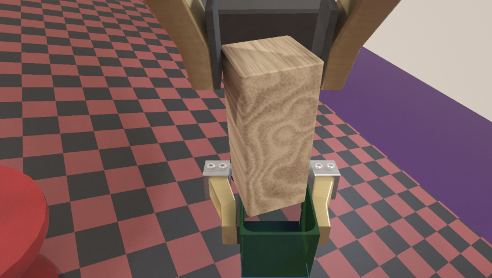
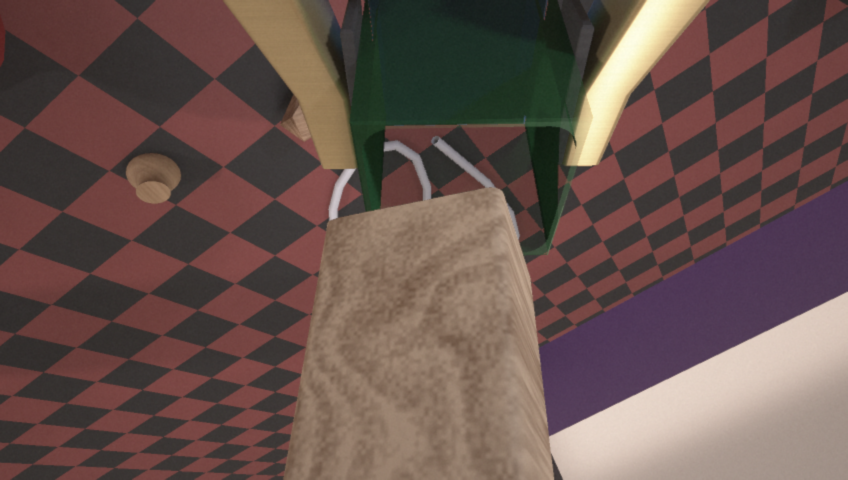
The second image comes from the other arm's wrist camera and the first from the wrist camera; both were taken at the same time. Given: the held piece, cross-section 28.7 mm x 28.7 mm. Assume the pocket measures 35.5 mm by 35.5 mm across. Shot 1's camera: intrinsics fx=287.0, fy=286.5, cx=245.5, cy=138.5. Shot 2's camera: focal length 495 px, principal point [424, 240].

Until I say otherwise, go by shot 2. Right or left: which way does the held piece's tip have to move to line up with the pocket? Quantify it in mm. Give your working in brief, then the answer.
Tip at [435, 252], pocket at [465, 200]
Gap along the axis ≈ 11.4 mm
Pushed straight in, it lands at [434, 202]
Its miss has a component of 30.2 px left
Scale that way ≈ 5.35 px/mm
Offset = 30.2 / 5.35 = 5.6 mm
So: Right, 5.6 mm
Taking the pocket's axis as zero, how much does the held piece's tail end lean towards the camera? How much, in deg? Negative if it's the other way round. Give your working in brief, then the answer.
Tip at [435, 252]
30 mm back along its center line: [433, 430]
If it were straight, that would be at [439, 430]
The difference has a component of 0.0 px farther from the camera
At about 1.98 px/mm, that's 0.0 / 1.98 = 0.0 mm
Its tail end leans asin(0.0 / 30) = 0° that way
So: 0
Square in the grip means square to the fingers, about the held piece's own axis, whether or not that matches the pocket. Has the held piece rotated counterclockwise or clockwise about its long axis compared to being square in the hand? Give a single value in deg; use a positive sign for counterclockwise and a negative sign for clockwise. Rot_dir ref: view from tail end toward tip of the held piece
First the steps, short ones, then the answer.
Across its tip, its midline runs from [363, 264] to [515, 238]
Square in the fingers, that would run from [356, 251] to [515, 252]
So it's rolled about 18° counterclockwise
So: 18
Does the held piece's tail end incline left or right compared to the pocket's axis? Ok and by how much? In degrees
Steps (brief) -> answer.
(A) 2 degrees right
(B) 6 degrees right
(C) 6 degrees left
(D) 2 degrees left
Tip at [435, 252]
30 mm back along its center line: [433, 430]
If it were straight, that would be at [439, 430]
The difference has a component of 5.9 px left
At about 7.19 px/mm, that's 5.9 / 7.19 = 0.8 mm
Its tail end leans asin(0.8 / 30) = 2° that way, so its tip points right
So: D
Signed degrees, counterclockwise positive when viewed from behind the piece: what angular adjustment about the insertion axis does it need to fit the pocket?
-18
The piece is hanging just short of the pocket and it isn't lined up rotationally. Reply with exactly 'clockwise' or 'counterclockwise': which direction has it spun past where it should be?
counterclockwise
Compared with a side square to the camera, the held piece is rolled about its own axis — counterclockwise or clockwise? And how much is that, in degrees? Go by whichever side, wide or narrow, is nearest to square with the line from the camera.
Counterclockwise, 18 degrees
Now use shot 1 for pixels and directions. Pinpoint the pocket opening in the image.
[276, 202]
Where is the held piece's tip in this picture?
[266, 187]
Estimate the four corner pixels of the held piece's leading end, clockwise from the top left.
[232, 175], [281, 163], [304, 201], [248, 217]
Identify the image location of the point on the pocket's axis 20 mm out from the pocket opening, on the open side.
[279, 175]
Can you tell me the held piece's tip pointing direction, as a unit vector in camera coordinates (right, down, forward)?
[0.04, 0.79, 0.62]
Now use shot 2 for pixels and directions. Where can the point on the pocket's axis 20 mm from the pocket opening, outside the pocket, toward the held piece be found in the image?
[471, 294]
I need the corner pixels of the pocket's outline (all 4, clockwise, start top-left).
[358, 129], [583, 125], [543, 252], [378, 254]
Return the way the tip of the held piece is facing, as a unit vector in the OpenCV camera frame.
[0.02, -0.81, 0.58]
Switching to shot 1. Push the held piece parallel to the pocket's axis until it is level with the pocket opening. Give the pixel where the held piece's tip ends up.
[266, 202]
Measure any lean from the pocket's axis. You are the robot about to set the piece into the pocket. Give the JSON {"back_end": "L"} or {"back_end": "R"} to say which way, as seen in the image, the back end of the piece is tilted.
{"back_end": "L"}
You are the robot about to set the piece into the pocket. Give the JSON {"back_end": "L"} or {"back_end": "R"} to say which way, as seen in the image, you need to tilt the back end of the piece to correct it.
{"back_end": "R"}
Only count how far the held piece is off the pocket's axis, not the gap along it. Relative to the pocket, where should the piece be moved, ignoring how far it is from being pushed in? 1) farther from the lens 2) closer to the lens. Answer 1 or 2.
1
